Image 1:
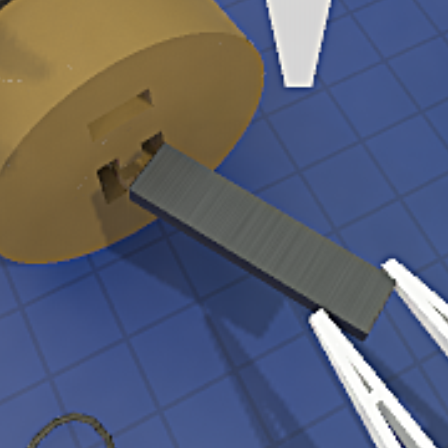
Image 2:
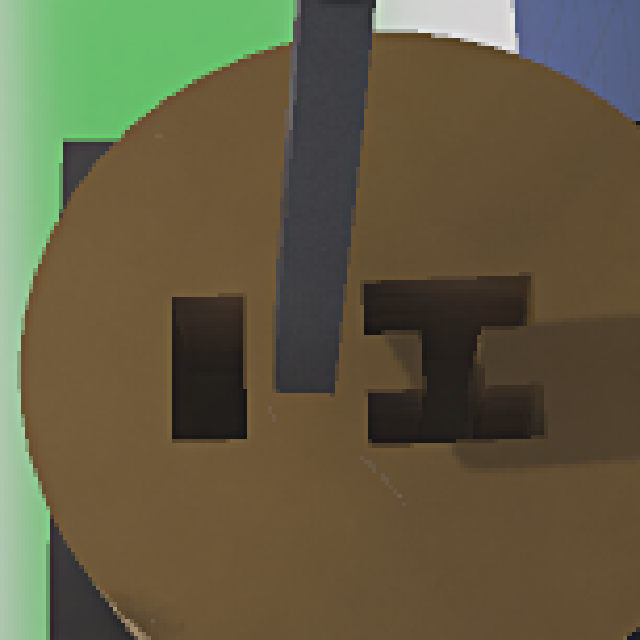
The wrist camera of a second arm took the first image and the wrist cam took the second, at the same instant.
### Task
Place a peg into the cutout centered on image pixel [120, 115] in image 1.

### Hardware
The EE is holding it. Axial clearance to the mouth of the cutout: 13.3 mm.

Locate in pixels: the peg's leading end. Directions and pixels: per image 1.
[145, 169]

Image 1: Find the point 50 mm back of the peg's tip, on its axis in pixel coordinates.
[284, 253]

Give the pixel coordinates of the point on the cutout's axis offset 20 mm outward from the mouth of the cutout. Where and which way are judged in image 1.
[156, 162]

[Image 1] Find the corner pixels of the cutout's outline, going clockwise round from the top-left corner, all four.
[87, 124], [149, 88], [152, 106], [92, 142]

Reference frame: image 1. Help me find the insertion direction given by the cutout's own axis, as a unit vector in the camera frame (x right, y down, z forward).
[-0.60, -0.65, 0.46]

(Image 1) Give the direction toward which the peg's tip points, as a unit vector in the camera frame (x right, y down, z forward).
[-0.86, -0.47, 0.22]

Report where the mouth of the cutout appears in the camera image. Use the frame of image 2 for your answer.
[208, 367]

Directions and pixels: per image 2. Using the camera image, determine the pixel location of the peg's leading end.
[303, 342]

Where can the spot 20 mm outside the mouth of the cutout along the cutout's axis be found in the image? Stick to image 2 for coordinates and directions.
[196, 319]

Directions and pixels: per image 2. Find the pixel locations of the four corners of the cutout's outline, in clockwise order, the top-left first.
[171, 296], [244, 295], [246, 439], [170, 441]

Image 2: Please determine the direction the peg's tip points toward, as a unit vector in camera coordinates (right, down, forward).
[-0.07, 0.84, 0.54]

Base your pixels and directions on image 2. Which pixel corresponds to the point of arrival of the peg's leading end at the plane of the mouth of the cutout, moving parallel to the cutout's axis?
[305, 373]

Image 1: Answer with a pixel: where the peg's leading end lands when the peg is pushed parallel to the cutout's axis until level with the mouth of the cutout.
[123, 139]

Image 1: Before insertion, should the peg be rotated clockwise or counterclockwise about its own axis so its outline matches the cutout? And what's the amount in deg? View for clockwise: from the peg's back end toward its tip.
Counterclockwise, 2.2°

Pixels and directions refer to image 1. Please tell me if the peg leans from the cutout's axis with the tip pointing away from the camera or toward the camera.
Toward

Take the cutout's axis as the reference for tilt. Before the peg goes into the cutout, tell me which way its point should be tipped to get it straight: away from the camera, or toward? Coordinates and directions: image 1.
Away

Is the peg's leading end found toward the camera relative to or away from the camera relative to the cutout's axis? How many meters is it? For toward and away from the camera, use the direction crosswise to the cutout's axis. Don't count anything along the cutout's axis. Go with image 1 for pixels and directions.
Away, 0.0130 m

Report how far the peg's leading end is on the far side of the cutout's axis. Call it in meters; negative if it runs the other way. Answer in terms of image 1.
0.0130

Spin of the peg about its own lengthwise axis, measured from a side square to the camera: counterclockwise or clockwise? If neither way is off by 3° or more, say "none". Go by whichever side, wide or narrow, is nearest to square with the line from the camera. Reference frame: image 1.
Clockwise

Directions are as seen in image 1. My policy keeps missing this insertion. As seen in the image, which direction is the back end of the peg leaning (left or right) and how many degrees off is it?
Right, 21.0 degrees

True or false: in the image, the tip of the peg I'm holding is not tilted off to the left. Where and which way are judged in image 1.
False
